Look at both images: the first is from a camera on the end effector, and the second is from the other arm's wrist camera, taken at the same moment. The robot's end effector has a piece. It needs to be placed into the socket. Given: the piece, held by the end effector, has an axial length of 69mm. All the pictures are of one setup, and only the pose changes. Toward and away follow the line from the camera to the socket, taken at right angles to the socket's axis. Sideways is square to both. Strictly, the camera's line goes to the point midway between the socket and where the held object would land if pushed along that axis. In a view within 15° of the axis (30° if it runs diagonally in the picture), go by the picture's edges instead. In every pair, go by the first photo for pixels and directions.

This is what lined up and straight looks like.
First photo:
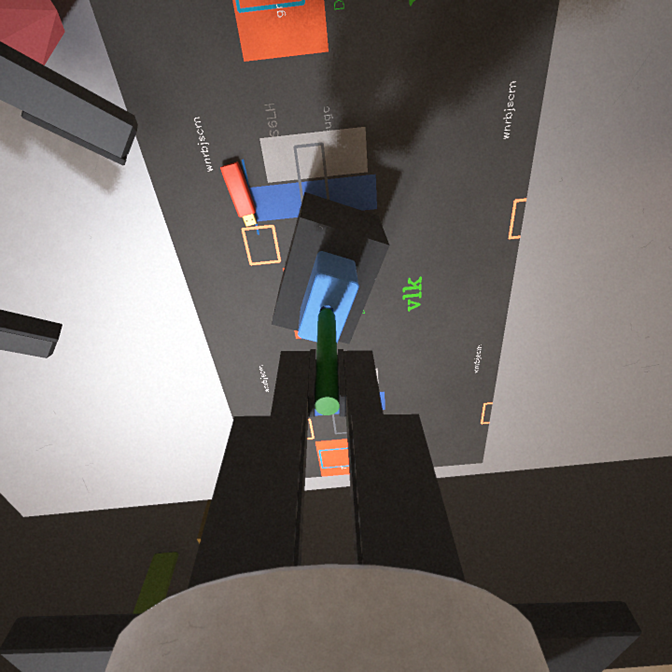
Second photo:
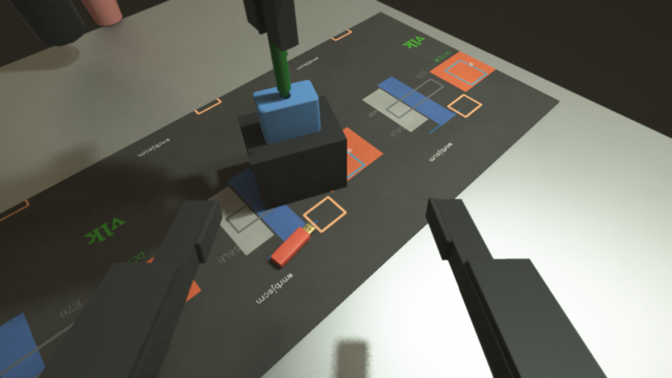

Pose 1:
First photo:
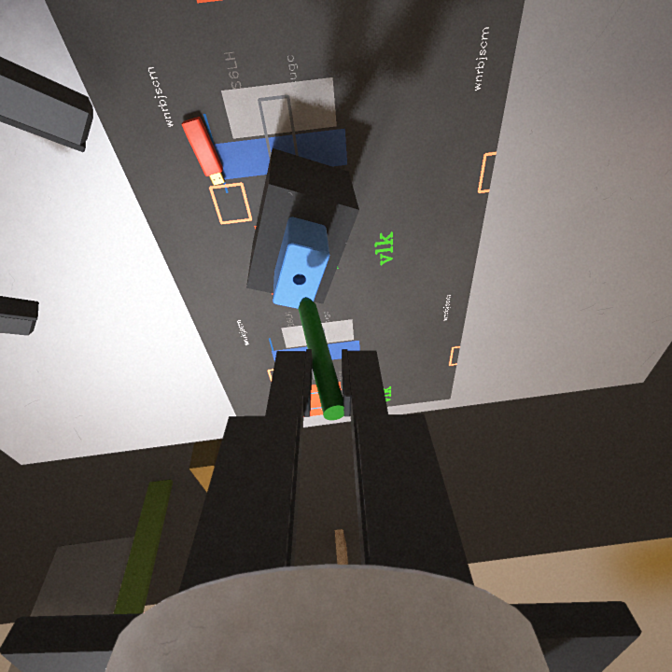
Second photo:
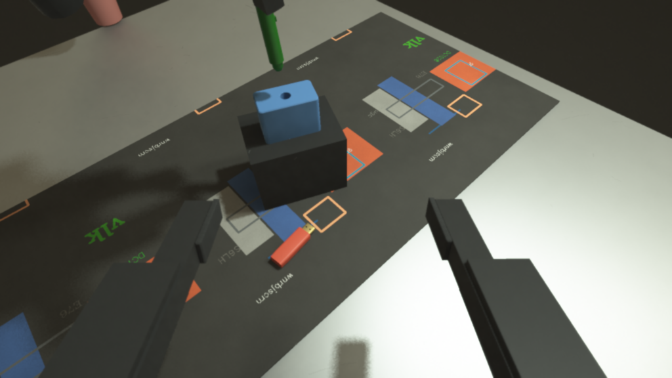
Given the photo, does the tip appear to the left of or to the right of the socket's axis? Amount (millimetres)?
Right, 3 mm
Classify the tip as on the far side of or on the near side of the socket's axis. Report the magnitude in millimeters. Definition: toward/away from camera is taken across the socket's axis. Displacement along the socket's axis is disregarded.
0 mm
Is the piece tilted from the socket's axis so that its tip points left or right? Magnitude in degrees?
Left, 8 degrees
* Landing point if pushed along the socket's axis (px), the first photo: (304, 279)

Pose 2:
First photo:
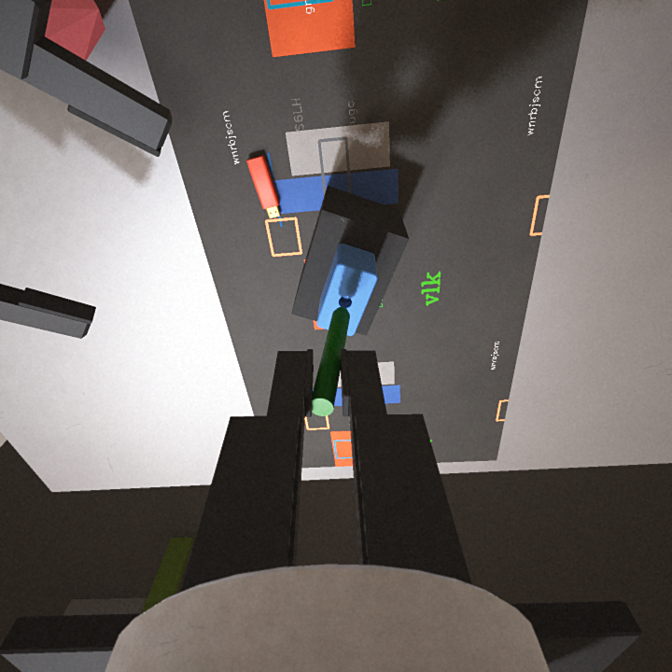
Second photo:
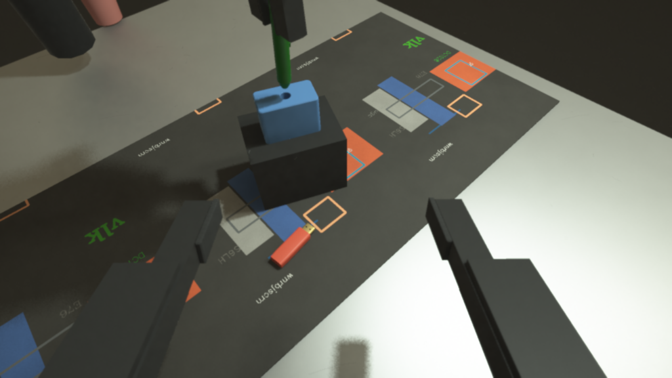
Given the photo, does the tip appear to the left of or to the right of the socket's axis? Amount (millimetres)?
Left, 1 mm
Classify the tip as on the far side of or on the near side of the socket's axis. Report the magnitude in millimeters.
0 mm
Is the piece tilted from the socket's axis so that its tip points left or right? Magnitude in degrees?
Right, 5 degrees
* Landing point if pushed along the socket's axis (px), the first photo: (342, 302)

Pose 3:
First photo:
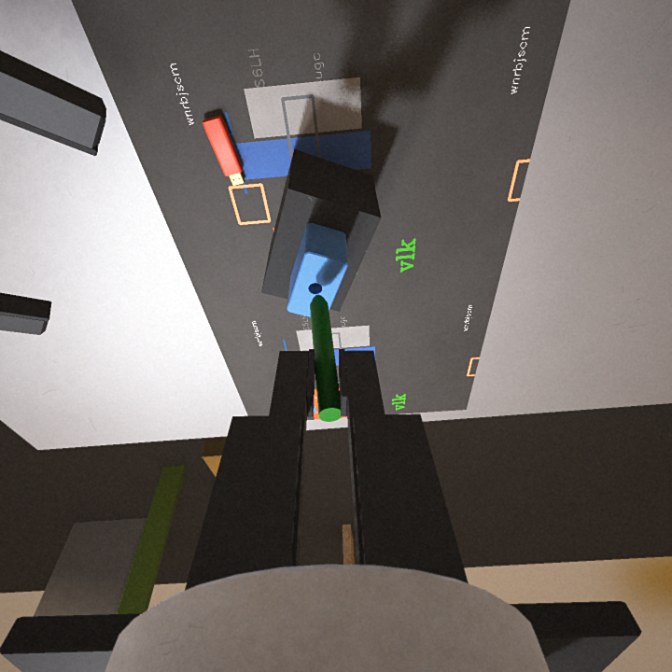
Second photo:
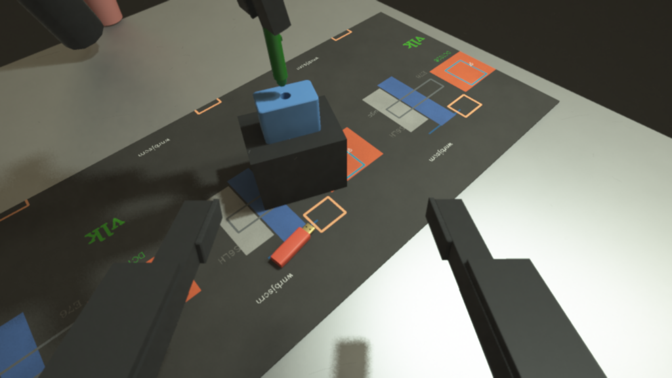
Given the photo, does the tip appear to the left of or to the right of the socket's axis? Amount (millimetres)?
Right, 2 mm
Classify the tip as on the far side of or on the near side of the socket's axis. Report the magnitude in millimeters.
0 mm
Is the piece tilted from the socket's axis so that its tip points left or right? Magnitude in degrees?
Left, 5 degrees
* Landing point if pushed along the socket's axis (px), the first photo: (318, 288)

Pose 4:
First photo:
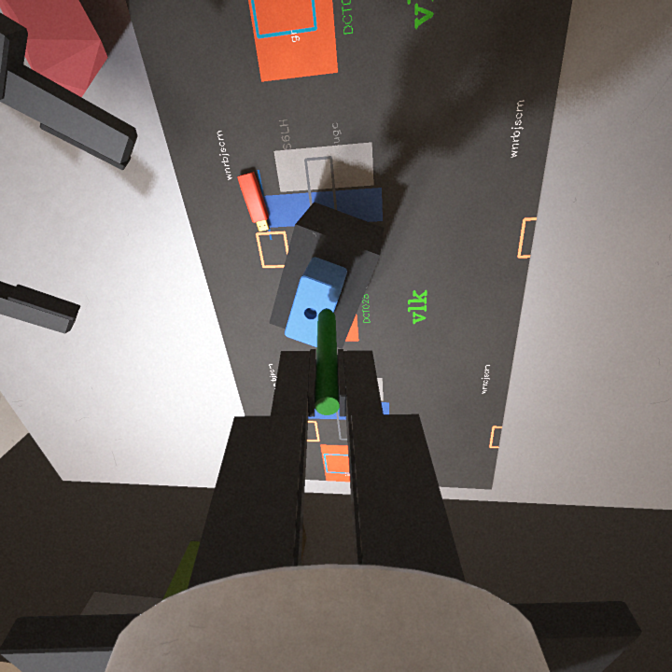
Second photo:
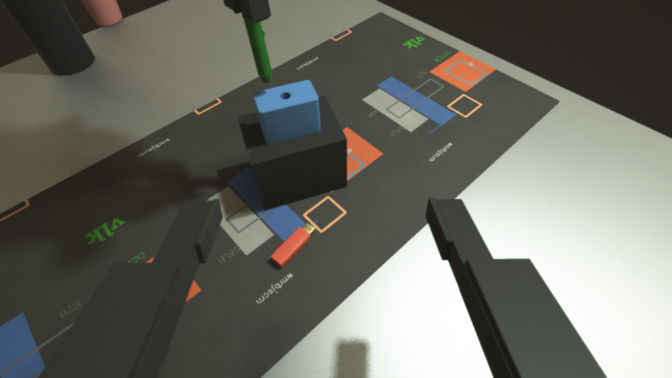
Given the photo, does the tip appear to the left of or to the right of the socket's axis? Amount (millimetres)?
Right, 7 mm
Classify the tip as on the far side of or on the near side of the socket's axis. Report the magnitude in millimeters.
Near side, 9 mm
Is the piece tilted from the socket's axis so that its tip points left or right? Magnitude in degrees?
Left, 10 degrees
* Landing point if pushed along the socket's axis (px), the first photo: (329, 304)

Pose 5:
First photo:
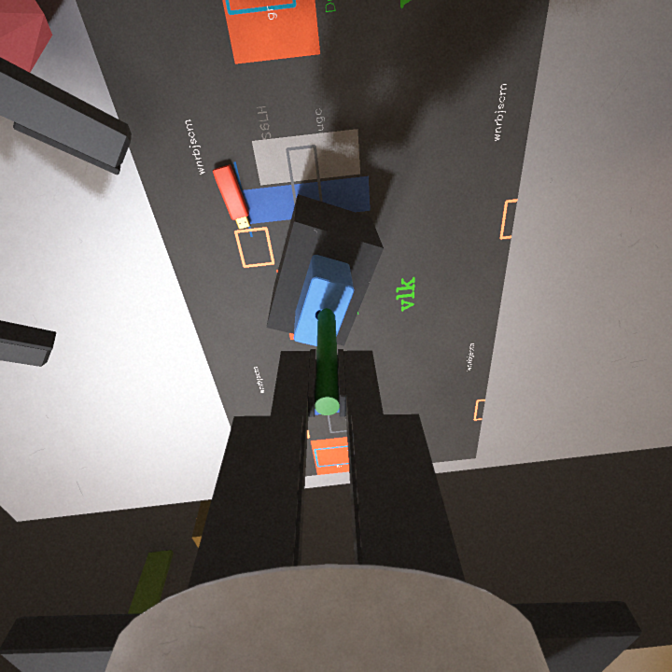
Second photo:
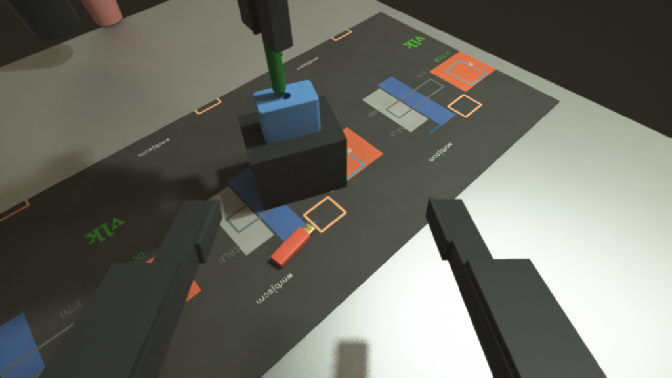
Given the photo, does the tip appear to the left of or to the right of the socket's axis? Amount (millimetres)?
Right, 2 mm
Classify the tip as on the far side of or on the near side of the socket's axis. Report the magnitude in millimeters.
Near side, 2 mm
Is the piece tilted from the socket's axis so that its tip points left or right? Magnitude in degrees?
Right, 1 degree
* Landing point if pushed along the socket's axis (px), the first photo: (326, 311)
